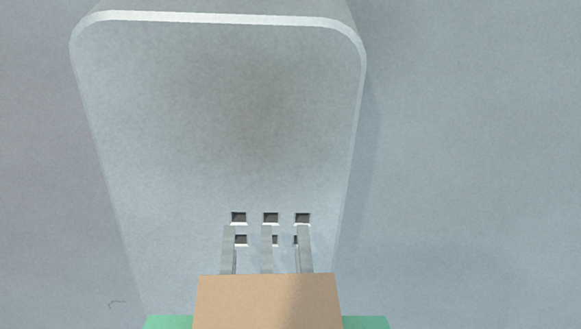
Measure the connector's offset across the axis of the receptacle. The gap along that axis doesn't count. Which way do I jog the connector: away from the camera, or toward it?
away
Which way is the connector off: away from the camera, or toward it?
toward
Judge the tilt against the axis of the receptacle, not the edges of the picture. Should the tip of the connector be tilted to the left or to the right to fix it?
The tip should be tilted to the right.
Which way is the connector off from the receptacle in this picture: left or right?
left
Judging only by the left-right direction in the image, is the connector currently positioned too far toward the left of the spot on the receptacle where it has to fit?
Yes
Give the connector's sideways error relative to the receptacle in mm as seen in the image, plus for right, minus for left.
-1.0 mm
